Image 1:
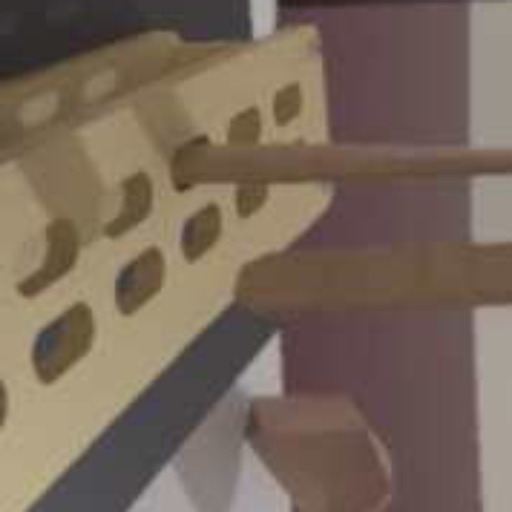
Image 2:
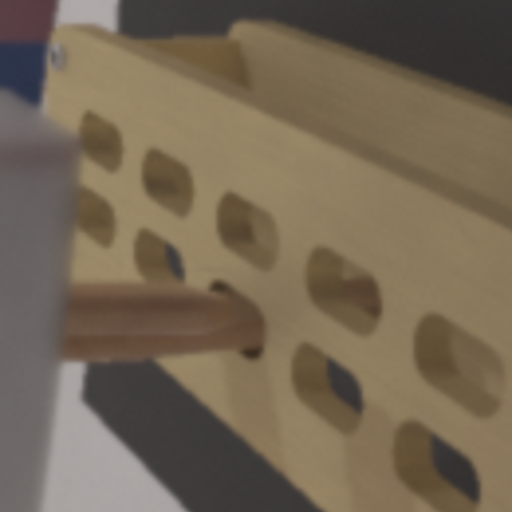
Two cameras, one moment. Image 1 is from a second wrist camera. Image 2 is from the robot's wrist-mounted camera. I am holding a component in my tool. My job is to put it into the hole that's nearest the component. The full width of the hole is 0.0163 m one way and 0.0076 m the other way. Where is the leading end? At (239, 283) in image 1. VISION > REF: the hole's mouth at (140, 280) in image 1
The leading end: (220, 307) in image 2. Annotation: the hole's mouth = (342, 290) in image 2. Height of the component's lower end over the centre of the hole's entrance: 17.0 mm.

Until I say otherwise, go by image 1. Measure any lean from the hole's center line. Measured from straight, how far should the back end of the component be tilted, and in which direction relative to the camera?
9°, toward the camera
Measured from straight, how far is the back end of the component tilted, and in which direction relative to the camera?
9°, away from the camera
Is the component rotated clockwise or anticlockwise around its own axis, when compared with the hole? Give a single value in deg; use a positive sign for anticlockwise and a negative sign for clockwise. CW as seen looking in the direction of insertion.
12
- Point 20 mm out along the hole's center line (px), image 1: (259, 285)
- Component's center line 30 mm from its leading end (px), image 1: (443, 276)
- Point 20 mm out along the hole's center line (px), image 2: (196, 304)
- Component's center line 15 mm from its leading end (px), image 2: (93, 308)
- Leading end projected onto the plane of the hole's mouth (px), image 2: (343, 295)
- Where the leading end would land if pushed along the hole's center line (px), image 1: (138, 279)
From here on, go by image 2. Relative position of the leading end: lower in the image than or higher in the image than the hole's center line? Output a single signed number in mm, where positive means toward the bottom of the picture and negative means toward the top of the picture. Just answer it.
1
